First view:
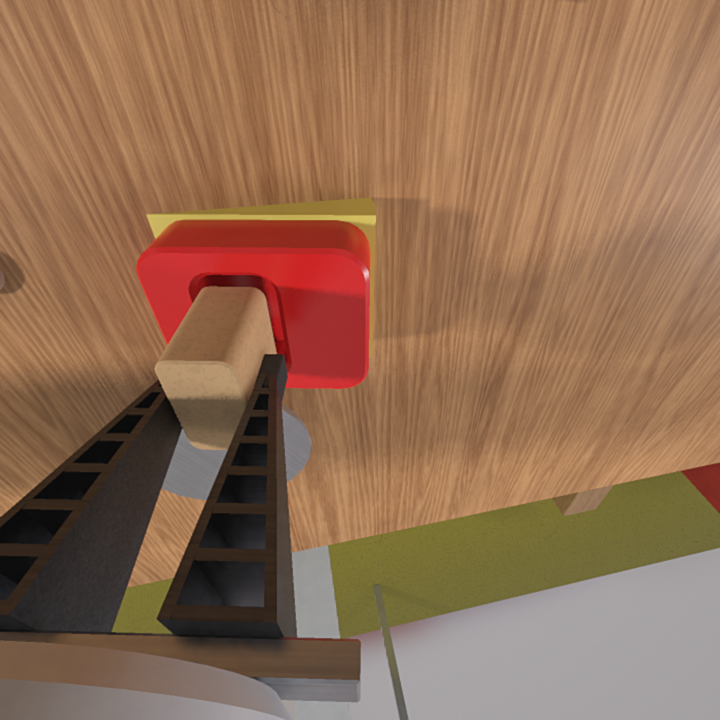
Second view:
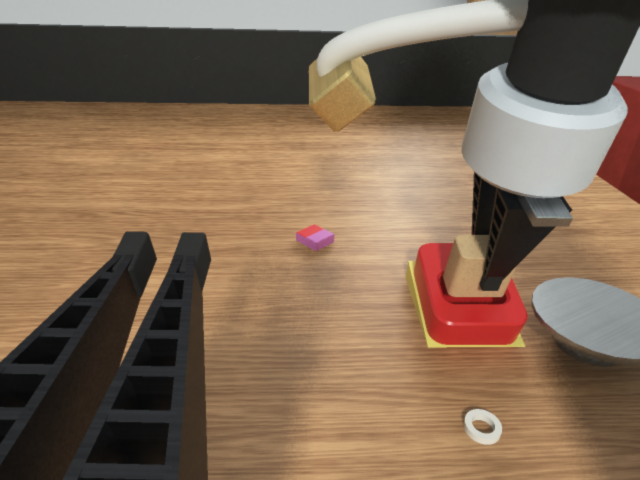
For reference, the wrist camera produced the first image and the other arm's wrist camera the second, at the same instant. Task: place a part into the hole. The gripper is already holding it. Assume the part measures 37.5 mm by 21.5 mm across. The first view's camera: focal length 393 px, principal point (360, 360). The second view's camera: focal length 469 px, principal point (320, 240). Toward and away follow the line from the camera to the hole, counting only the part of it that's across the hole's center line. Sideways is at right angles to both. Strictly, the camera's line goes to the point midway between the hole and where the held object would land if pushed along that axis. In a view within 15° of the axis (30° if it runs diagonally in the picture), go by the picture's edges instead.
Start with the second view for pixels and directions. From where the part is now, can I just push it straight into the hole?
Yes. It's lined up and straight, so guide it straight in.

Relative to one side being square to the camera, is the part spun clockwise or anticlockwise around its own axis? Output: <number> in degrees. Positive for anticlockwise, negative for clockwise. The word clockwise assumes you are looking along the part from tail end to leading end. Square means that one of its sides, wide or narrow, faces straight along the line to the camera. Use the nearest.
29
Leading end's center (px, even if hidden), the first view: (242, 332)
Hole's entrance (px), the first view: (244, 330)
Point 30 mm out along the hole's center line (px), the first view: (219, 392)
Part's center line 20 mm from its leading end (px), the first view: (226, 372)
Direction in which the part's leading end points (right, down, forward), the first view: [0.03, -0.67, 0.74]
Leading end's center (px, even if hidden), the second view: (472, 285)
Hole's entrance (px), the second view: (473, 287)
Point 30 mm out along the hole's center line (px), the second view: (485, 255)
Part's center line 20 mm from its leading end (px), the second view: (480, 264)
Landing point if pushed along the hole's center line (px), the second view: (472, 287)
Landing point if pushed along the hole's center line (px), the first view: (243, 329)
